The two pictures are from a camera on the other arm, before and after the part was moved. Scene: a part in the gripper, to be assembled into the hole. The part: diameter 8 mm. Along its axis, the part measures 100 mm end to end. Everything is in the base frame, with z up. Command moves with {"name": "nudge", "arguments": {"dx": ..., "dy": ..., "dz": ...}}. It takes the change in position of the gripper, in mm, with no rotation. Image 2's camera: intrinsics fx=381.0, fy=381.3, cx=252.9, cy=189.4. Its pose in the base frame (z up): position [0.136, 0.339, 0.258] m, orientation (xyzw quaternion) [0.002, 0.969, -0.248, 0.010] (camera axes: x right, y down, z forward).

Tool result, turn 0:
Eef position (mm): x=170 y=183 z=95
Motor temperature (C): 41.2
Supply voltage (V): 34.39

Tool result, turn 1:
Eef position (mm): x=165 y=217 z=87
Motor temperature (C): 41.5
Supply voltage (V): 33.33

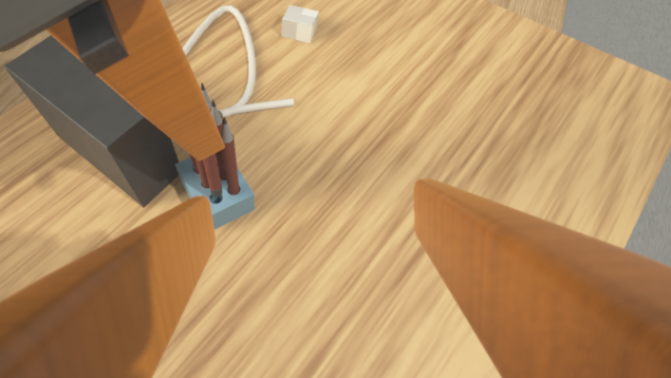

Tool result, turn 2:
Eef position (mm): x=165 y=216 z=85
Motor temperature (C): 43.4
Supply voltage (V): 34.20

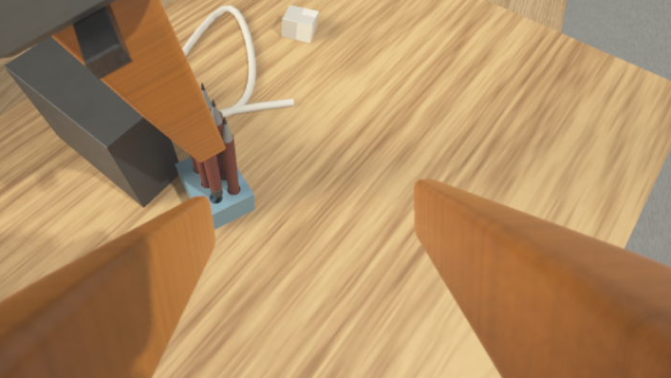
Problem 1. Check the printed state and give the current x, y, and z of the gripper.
x=165 y=216 z=85
